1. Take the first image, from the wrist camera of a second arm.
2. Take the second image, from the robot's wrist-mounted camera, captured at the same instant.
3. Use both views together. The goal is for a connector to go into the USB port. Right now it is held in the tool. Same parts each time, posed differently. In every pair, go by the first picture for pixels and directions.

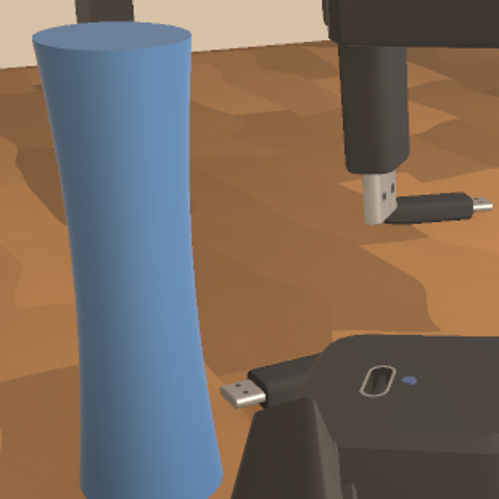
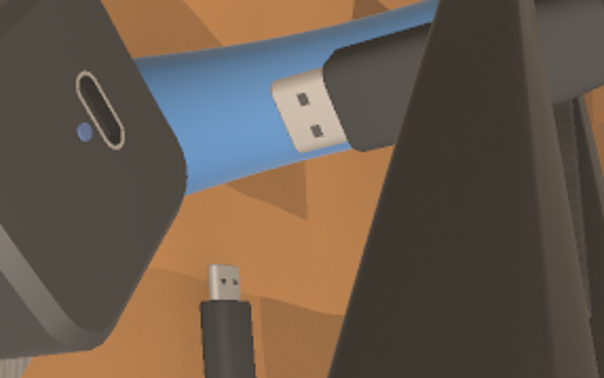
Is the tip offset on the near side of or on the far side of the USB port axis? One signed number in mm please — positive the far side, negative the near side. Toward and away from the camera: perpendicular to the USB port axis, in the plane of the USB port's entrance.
+6.5
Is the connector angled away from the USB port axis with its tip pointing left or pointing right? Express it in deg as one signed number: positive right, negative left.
0
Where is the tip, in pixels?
(380, 216)
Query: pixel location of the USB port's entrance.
(378, 380)
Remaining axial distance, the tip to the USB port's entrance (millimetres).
21.5 mm

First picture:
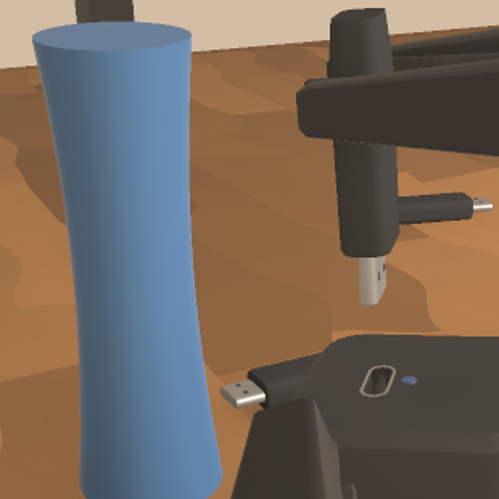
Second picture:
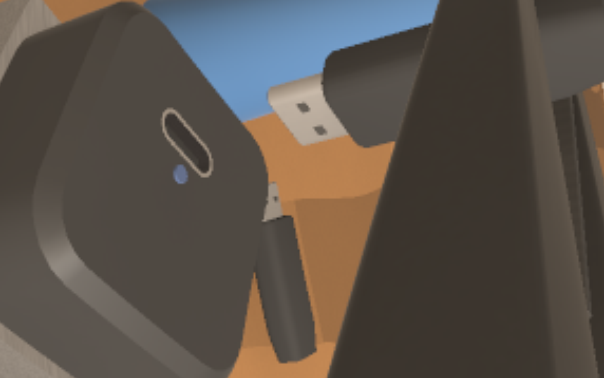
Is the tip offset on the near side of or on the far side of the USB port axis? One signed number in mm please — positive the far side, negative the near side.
0.0
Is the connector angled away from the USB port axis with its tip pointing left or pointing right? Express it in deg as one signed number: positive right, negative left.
0
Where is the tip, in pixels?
(373, 295)
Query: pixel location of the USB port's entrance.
(378, 380)
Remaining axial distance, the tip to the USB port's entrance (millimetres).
12.8 mm

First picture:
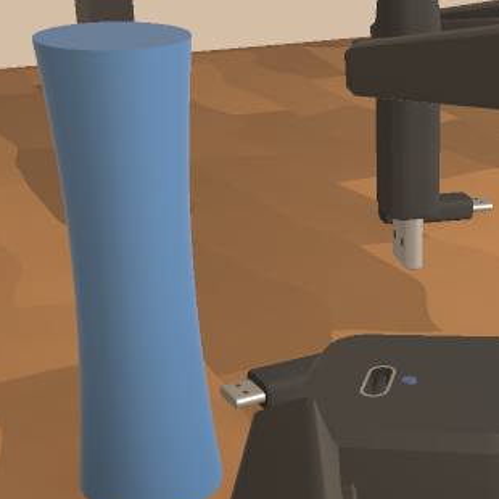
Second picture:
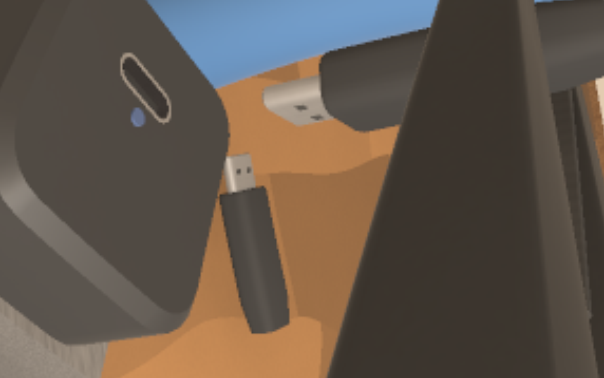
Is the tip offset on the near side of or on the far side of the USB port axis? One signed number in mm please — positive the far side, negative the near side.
+3.7
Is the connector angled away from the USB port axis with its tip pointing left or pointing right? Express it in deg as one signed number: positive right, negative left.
-2
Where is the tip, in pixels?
(407, 261)
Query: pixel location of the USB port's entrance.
(378, 380)
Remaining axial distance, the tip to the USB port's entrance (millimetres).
16.0 mm

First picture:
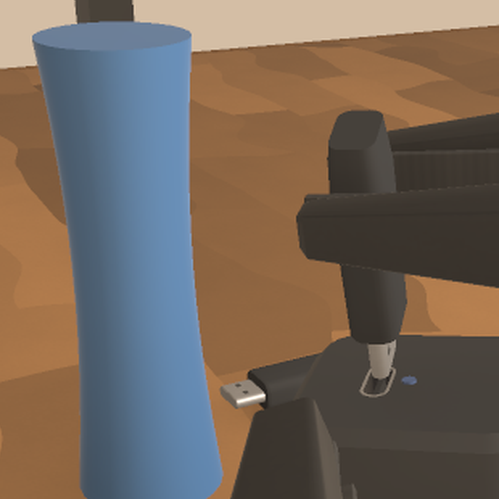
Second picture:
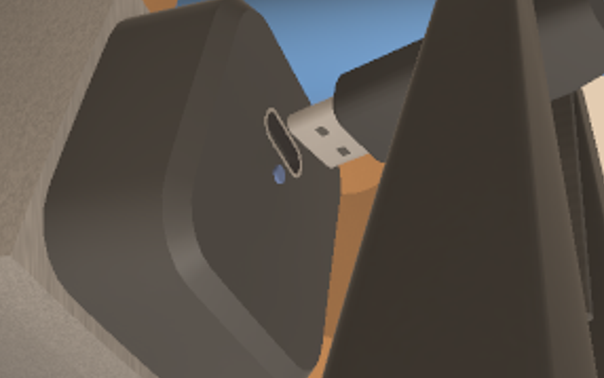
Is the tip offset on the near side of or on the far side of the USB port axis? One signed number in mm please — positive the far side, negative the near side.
-1.0
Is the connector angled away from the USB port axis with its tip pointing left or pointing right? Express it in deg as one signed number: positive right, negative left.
+3
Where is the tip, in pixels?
(384, 359)
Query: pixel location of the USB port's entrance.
(378, 380)
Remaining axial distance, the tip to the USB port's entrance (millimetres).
3.7 mm
